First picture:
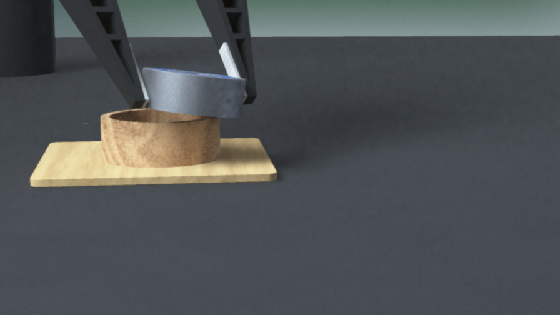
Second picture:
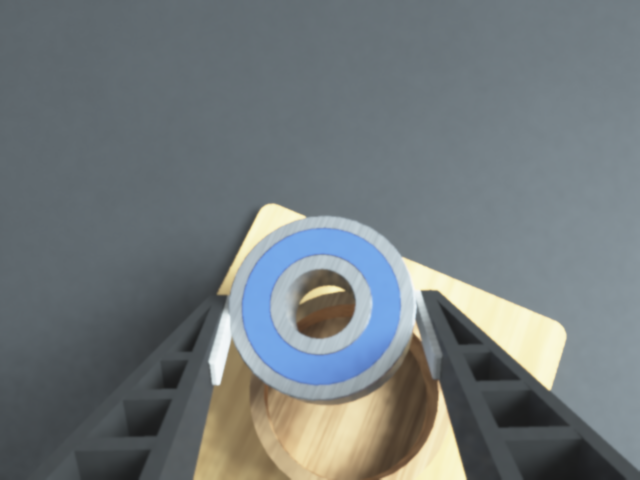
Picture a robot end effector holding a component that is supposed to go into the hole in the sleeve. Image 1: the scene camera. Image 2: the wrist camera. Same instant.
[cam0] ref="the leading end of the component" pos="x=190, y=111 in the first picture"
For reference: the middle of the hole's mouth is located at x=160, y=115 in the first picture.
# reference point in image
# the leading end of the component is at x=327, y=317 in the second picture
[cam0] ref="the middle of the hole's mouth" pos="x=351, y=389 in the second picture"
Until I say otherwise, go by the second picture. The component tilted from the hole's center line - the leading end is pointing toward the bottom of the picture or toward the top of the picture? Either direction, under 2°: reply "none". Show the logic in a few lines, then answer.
Leading end at x=327, y=317
10 mm back along its center line: x=322, y=308
If it were straight, that would be at x=329, y=307
The difference has a component of 0.2 px toward the bottom of the picture
At about 4.48 px/mm, that's 0.2 / 4.48 = 0.0 mm
Its upper end leans asin(0.0 / 10) = 0° that way
=> none
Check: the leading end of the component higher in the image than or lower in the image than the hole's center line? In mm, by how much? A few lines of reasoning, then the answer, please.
Leading end at x=327, y=317, hole at x=351, y=389
Gap along the axis ≈ 3.0 mm
Pushed straight in, it lands at x=327, y=320
Its miss has a component of 69.3 px toward the top of the picture
Scale that way ≈ 4.28 px/mm
Offset = 69.3 / 4.28 = 16.2 mm
=> Higher, 16.2 mm
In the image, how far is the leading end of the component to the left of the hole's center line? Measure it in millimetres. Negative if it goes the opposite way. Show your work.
Leading end at x=327, y=317, hole at x=351, y=389
Gap along the axis ≈ 3.0 mm
Pushed straight in, it lands at x=327, y=320
Its miss has a component of 23.6 px left
Scale that way ≈ 4.25 px/mm
Offset = 23.6 / 4.25 = 5.6 mm
=> 5.6
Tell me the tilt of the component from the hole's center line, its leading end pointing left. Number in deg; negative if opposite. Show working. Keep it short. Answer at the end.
Leading end at x=327, y=317
10 mm back along its center line: x=322, y=308
If it were straight, that would be at x=329, y=307
The difference has a component of 6.6 px left
At about 4.57 px/mm, that's 6.6 / 4.57 = 1.4 mm
Its upper end leans asin(1.4 / 10) = 8° that way, so its leading end points right
=> -8
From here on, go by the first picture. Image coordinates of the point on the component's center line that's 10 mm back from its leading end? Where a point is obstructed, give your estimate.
x=193, y=85
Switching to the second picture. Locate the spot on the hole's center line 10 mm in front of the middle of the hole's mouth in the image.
x=355, y=385
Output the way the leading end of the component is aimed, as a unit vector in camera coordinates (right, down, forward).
[0.12, 0.32, 0.94]
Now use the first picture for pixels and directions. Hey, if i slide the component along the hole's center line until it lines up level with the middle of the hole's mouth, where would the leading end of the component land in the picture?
x=190, y=118
